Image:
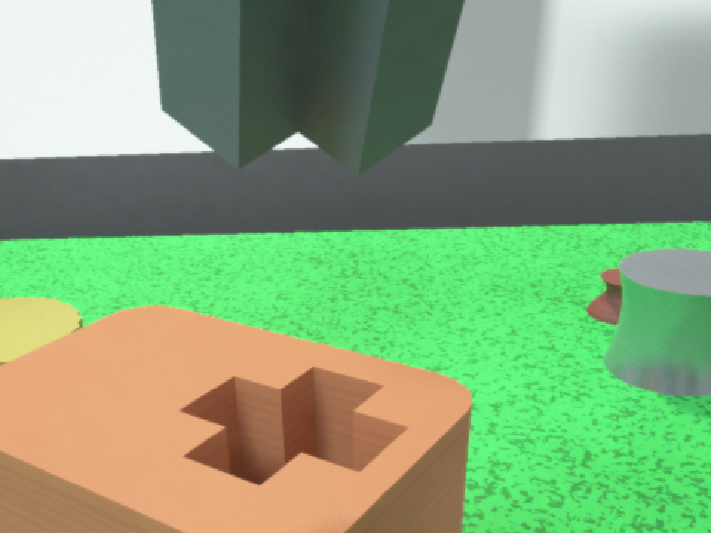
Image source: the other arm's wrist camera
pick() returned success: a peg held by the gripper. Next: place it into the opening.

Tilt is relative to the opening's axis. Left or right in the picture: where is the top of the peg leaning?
Right

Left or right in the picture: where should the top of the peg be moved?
Left

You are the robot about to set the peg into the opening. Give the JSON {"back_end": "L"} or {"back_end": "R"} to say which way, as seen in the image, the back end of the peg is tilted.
{"back_end": "R"}

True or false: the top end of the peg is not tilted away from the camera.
True

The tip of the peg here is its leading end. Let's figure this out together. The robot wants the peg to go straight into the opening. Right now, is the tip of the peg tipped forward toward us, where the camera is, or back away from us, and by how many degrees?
Back away from us, 29 degrees.

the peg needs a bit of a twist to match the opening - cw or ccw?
ccw

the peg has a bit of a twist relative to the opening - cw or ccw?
cw

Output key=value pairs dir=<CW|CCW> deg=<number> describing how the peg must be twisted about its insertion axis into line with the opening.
dir=CCW deg=9

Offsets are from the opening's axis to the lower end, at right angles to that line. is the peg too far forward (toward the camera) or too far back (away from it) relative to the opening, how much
too far back, 3.1 mm

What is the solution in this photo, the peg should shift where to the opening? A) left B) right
A
